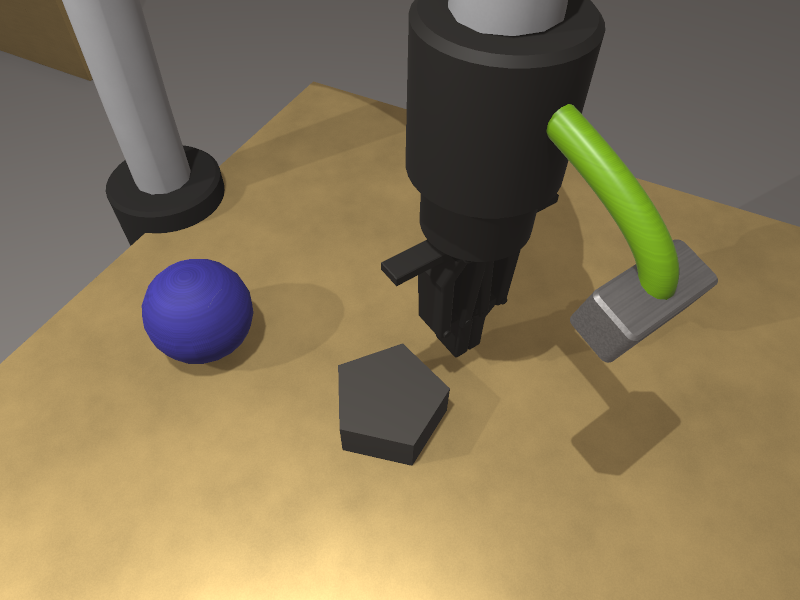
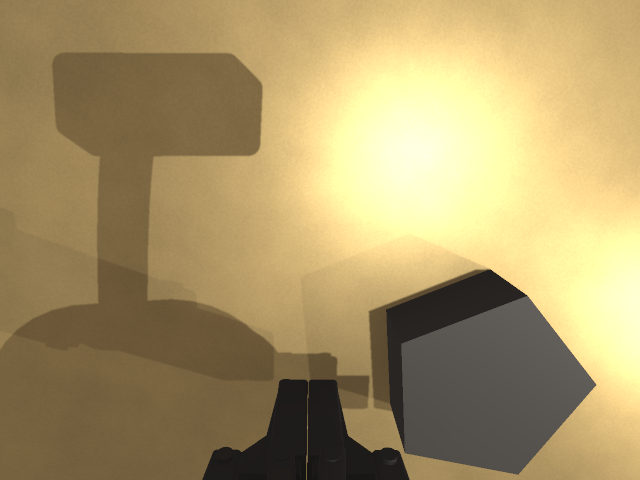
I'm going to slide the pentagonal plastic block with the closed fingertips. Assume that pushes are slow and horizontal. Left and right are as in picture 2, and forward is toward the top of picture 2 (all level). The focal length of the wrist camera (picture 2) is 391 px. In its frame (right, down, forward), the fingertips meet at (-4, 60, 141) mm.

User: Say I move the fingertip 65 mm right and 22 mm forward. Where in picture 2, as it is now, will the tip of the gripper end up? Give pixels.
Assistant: (493, 347)

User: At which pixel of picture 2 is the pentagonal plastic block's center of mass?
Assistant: (473, 371)

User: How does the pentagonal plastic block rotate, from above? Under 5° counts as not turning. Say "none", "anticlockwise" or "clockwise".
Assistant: clockwise
